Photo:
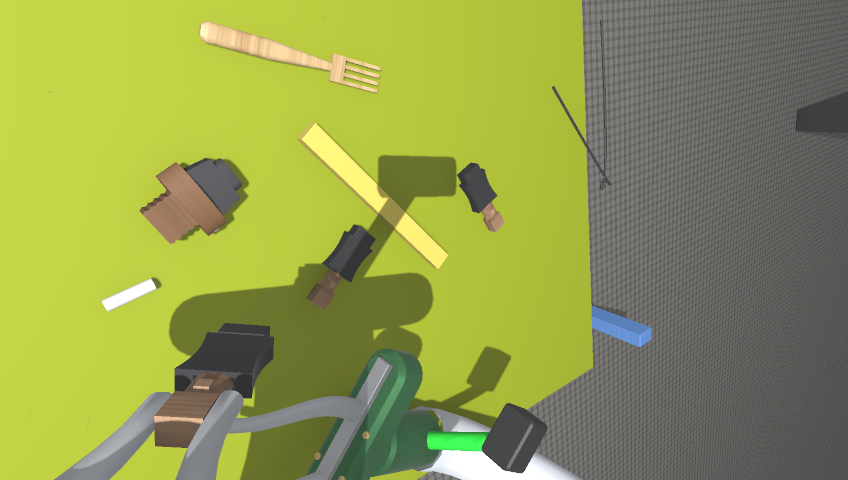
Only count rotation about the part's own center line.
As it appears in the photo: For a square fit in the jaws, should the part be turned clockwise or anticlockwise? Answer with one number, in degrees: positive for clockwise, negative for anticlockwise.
-6
